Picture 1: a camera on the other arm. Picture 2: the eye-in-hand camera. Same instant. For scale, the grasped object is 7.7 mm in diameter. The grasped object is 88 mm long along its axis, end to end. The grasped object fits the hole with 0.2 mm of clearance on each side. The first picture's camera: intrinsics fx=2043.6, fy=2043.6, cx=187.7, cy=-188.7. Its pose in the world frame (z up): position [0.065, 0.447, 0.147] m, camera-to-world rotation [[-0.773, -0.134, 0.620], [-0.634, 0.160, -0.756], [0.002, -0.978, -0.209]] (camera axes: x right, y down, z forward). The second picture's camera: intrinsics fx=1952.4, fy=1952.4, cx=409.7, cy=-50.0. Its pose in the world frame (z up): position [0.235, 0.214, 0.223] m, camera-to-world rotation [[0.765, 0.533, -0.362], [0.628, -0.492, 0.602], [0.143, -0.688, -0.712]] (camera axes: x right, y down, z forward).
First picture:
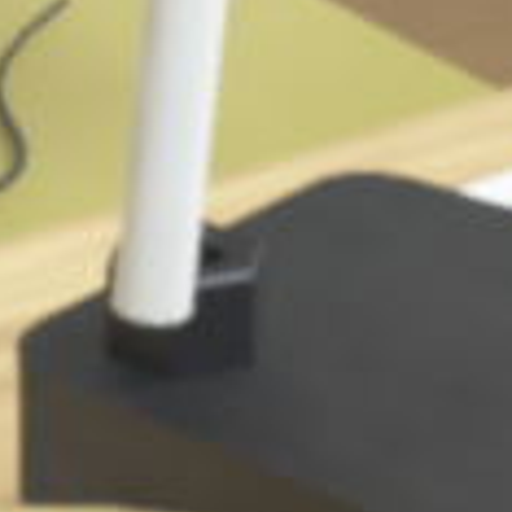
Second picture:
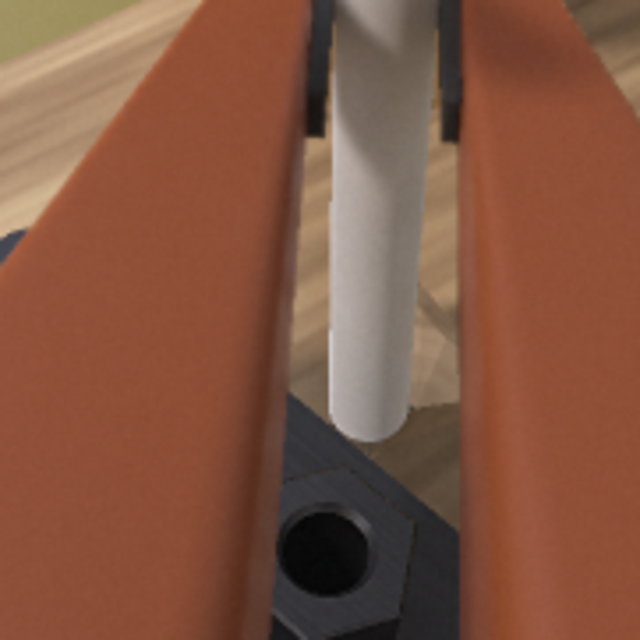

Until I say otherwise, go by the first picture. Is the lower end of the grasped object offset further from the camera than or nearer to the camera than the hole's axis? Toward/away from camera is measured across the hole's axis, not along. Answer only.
Nearer
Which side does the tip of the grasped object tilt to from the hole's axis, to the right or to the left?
Left
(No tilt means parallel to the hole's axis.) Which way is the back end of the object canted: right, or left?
It's canted right.
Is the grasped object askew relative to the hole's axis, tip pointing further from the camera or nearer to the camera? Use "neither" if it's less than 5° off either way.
neither
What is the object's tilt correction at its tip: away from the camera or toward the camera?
The tip needs 3° away from the camera.
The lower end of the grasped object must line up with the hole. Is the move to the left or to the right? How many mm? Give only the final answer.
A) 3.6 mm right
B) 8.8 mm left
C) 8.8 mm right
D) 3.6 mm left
A
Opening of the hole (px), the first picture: [186, 249]
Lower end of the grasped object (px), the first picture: [150, 306]
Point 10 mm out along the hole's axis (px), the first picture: [186, 161]
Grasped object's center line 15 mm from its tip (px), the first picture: [166, 162]
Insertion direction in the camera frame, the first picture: [0.00, 0.98, 0.21]
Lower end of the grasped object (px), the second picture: [368, 405]
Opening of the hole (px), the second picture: [327, 549]
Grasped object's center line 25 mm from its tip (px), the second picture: [374, 267]
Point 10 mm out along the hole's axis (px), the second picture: [340, 495]
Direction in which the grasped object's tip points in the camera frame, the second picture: [-0.04, 0.66, 0.75]
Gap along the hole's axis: 0.6 mm
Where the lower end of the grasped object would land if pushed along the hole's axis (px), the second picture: [367, 408]
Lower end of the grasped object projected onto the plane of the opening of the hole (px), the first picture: [150, 312]
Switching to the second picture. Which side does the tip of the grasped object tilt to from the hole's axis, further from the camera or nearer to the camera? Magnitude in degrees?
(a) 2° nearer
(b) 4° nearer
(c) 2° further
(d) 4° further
d
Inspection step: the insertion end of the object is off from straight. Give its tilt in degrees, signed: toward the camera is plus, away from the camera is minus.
-4°
